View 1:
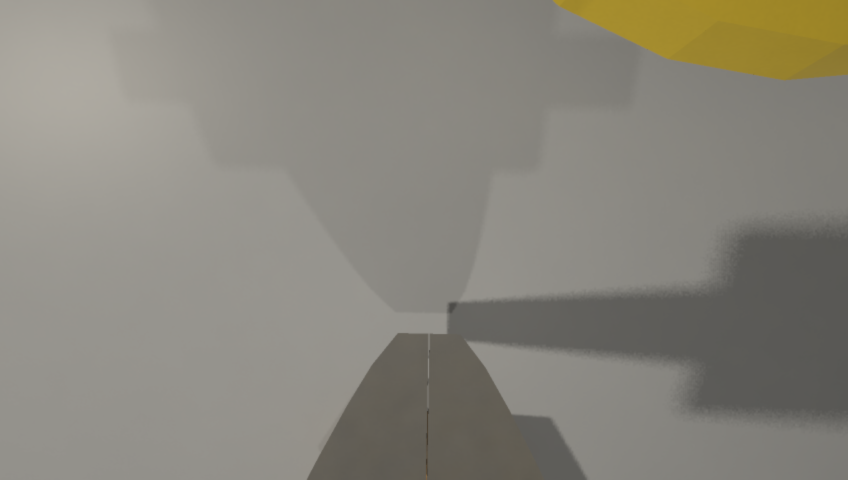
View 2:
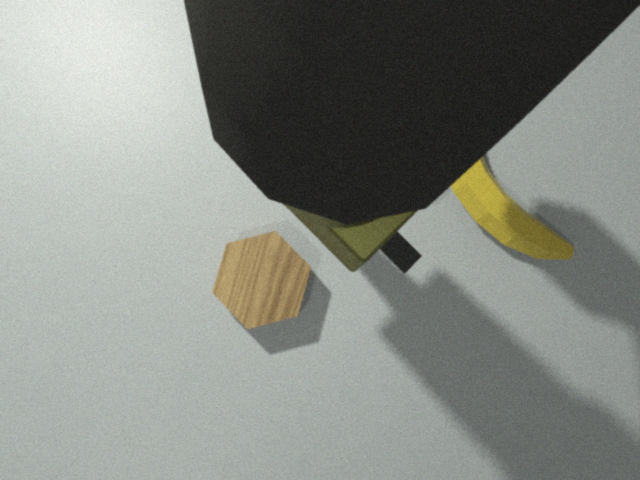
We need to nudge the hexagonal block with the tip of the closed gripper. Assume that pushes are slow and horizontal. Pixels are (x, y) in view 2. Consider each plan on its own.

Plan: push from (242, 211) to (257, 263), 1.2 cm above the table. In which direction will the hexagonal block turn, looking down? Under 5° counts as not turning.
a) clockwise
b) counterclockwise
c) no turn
c

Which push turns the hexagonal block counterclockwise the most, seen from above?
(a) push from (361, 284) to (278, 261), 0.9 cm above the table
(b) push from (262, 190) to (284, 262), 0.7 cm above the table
(a)

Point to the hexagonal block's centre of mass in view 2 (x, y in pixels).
(263, 280)

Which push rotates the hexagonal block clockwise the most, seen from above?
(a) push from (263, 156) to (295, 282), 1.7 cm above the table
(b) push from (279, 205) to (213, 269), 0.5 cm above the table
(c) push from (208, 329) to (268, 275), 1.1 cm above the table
(a)

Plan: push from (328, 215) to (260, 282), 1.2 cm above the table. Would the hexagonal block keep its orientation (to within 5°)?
Yes.

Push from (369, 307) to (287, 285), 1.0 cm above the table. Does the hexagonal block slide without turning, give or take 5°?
Yes.

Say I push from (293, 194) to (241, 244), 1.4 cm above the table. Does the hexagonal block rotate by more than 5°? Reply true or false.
true

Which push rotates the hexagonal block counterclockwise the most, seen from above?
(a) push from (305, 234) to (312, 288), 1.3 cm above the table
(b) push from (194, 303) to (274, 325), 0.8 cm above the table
(b)

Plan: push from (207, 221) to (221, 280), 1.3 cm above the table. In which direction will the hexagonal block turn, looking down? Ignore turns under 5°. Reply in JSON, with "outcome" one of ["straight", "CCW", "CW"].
{"outcome": "CCW"}
